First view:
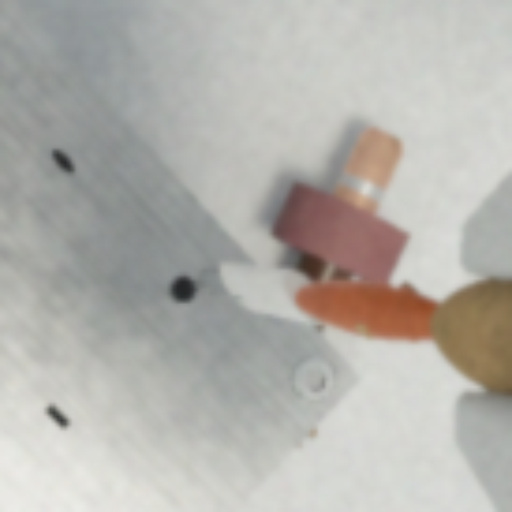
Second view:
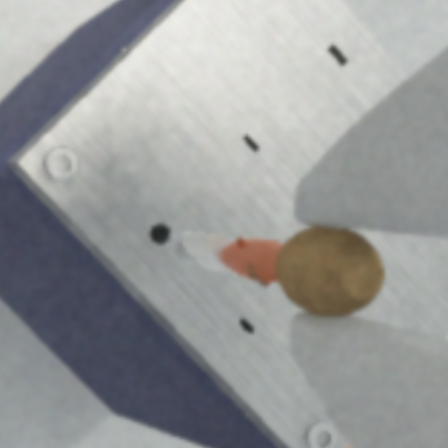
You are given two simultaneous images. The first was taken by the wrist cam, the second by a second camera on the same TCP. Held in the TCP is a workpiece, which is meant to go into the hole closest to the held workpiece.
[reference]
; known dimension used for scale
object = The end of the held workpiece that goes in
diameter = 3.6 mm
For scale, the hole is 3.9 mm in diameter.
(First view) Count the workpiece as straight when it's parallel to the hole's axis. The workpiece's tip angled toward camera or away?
toward
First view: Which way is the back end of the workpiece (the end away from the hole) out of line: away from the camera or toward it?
Away from the camera
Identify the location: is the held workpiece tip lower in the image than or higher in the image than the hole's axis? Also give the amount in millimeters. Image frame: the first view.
Higher, 1.7 mm
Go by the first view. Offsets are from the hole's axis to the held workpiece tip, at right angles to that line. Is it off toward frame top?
Yes
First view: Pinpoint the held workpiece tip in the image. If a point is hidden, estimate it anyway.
[208, 280]
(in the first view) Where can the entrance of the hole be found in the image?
[184, 289]
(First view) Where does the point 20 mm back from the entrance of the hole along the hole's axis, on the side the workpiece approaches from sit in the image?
[226, 296]
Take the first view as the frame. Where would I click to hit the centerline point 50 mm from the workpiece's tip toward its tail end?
[378, 311]
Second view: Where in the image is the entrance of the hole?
[160, 234]
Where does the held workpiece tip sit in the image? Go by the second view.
[184, 248]
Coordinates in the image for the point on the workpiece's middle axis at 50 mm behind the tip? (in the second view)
[262, 260]
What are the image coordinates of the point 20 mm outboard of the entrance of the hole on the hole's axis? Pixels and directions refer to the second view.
[191, 239]
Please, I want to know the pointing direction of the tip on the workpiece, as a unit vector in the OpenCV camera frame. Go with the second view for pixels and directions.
[-0.20, 0.01, 0.98]
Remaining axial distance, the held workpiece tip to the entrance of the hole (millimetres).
13.9 mm
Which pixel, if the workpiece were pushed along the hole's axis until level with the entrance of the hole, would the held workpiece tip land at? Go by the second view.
[163, 244]
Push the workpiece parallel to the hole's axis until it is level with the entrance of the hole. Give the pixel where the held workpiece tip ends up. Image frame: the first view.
[180, 276]
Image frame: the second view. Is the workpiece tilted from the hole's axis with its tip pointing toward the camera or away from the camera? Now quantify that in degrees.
Away, 4 deg
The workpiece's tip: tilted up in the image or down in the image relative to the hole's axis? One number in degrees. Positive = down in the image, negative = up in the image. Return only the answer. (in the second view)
1
